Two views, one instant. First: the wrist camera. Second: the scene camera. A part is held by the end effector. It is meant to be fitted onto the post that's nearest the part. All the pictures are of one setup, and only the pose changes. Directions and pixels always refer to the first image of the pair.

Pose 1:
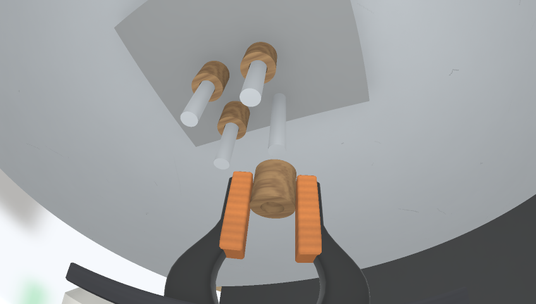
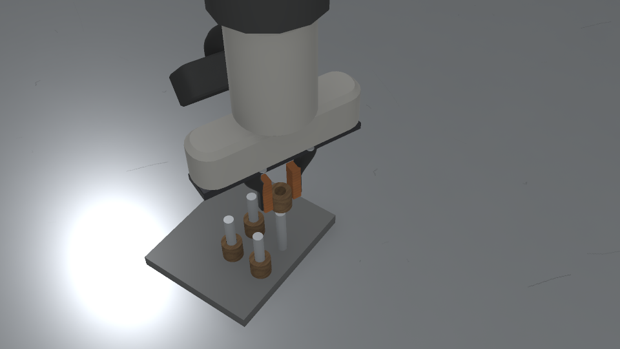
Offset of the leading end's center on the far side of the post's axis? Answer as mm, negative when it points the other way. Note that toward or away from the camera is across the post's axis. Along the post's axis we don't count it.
1.7
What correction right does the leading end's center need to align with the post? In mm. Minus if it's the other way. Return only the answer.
-0.1
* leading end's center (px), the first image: [275, 172]
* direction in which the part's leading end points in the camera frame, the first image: [0.09, -0.73, 0.68]

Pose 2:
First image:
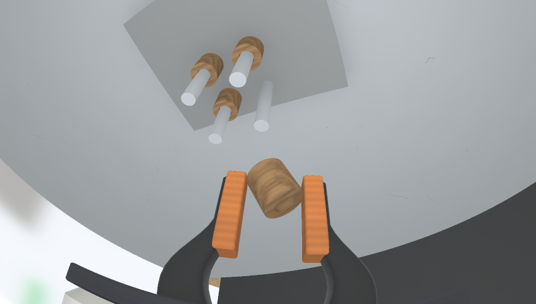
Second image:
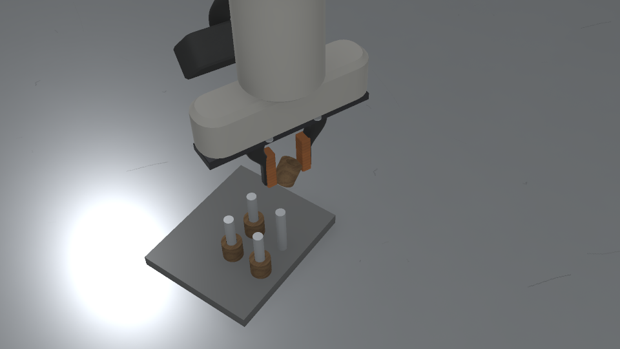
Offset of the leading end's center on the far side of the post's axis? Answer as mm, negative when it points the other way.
-1.4
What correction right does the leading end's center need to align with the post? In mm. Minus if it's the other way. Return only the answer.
-3.7
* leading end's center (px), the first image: [265, 173]
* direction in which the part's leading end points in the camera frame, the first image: [-0.45, -0.63, 0.63]

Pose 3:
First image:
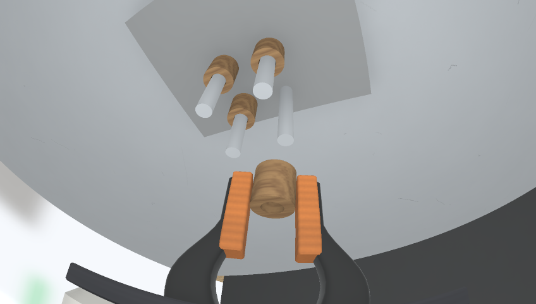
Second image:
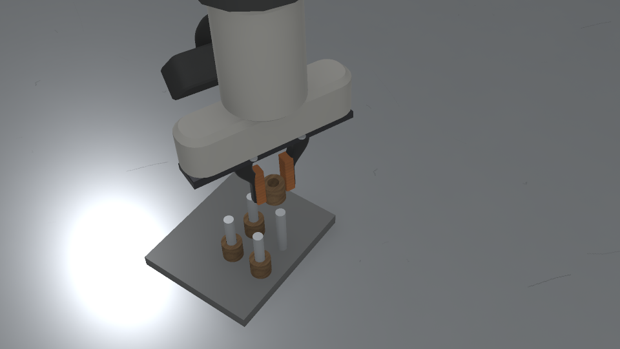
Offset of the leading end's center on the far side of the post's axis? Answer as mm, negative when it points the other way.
-0.4
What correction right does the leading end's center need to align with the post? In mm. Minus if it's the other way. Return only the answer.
3.3
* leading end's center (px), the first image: [275, 172]
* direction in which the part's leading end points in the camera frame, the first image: [0.10, -0.73, 0.67]

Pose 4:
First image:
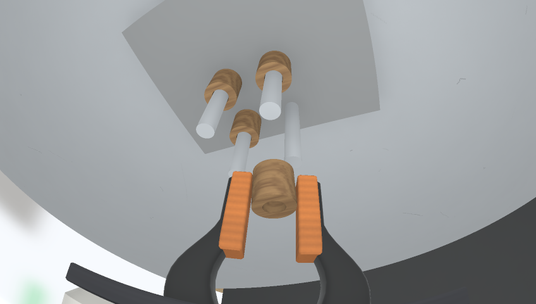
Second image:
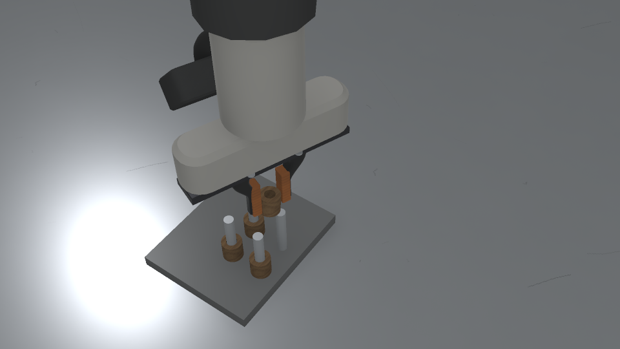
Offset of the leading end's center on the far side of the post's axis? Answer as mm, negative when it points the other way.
-1.6
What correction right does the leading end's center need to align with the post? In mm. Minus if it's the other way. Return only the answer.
7.4
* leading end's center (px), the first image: [273, 172]
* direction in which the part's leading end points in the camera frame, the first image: [-0.01, -0.71, 0.71]
